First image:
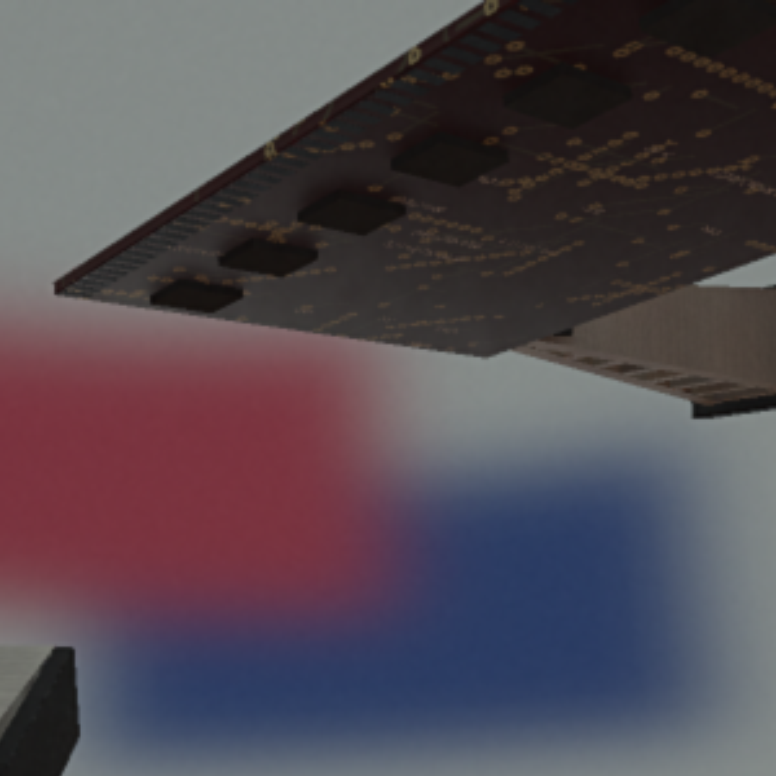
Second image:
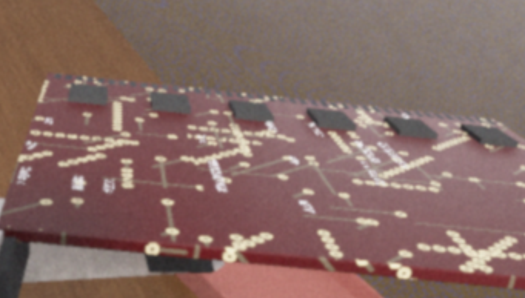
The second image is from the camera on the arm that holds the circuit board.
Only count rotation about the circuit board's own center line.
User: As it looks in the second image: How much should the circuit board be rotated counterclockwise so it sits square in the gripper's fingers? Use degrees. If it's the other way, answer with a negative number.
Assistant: 6
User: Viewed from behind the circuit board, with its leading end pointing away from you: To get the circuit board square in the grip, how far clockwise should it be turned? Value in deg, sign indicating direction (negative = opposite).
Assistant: -6
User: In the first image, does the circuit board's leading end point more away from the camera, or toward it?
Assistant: Toward
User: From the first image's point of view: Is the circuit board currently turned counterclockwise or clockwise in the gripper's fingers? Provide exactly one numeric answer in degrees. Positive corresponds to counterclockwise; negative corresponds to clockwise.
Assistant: 6
